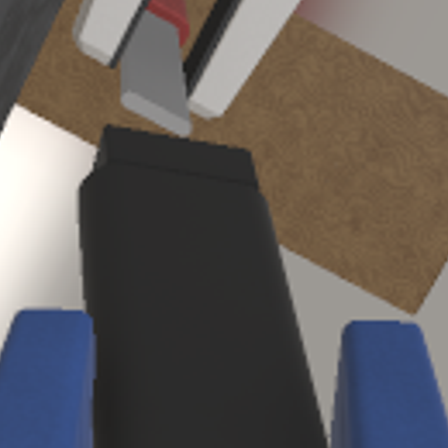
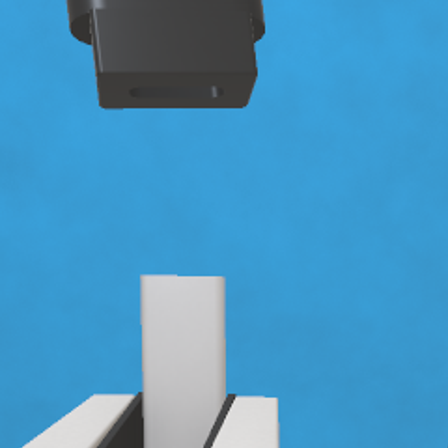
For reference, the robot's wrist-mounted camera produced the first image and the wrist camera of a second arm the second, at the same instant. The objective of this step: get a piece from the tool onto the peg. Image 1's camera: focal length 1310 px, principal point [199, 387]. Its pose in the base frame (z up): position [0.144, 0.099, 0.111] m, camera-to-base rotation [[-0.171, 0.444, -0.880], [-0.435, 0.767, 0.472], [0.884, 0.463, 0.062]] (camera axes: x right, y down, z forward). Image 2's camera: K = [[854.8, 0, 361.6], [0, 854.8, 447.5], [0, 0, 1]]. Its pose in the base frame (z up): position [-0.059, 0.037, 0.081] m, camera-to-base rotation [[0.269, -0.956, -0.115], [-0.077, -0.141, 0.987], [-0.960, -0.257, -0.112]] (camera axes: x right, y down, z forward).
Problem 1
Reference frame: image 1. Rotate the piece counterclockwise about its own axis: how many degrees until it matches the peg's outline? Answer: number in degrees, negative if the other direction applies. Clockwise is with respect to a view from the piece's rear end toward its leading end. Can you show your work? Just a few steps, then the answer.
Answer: Across its leading end, its midline runs from [94, 158] to [241, 183]
Matched to the peg, that would run from [102, 140] to [232, 199]
So it's rolled about 16° counterclockwise
Final answer: -16
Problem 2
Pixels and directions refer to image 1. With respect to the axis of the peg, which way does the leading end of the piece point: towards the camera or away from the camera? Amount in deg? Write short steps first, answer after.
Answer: Leading end at [168, 171]
50 mm back along its center line: [208, 417]
If it were straight, that would be at [187, 357]
The difference has a component of 65.6 px away from the camera
At about 7.48 px/mm, that's 65.6 / 7.48 = 8.8 mm
Its rear end leans asin(8.8 / 50) = 10° that way, so its leading end points towards the camera
Final answer: 10° towards
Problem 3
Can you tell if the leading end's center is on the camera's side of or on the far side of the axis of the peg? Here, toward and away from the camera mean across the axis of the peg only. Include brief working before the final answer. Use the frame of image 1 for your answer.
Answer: Image 1: leading end at [168, 171], peg at [156, 114]
Image 2: leading end at [177, 92], peg at [182, 276]
Let g be the gap along the axis, d the offset away from image 1's camera, and s the offset to the right in image 1
s ≈ 1.0 mm
In image 1 it looks 7.9 mm out along the axis: 0.37 g + 0.93 d - 0.01 s = 7.9
In image 2 it looks 25.3 mm out along the axis: 1.0 g - 0.05 d + 0.02 s = 25.3
Solving: g = 25.2 mm, d = -1.5 mm
Final answer: camera's side
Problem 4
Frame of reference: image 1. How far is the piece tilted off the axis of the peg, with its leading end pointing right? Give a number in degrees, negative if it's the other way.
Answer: -2
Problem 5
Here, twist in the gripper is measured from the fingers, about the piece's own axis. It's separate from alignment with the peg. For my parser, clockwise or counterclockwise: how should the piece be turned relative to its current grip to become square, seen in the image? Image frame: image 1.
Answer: counterclockwise
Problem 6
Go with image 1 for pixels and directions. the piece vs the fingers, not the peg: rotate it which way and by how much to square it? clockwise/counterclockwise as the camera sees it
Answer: counterclockwise, 14°
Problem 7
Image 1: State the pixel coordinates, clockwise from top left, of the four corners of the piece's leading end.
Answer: [103, 122], [253, 149], [229, 216], [85, 192]
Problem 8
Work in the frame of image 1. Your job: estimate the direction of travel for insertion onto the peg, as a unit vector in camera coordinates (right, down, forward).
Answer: [-0.06, -0.55, 0.83]
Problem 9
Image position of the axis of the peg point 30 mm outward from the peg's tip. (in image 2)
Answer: [179, 61]
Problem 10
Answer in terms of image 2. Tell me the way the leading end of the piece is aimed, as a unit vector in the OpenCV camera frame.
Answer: [0.11, 0.99, 0.01]
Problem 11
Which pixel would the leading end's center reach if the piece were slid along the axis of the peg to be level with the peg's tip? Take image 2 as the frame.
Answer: [179, 275]
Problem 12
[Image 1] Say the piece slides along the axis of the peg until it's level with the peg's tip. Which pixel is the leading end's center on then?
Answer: [162, 105]
